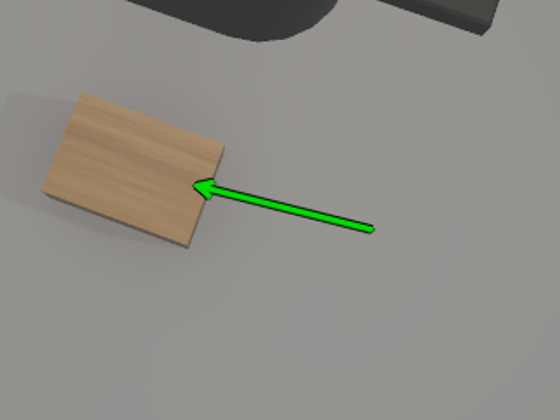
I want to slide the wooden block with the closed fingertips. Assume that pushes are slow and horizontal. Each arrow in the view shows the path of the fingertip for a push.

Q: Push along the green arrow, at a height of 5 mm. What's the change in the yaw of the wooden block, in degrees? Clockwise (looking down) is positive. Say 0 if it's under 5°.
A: 0
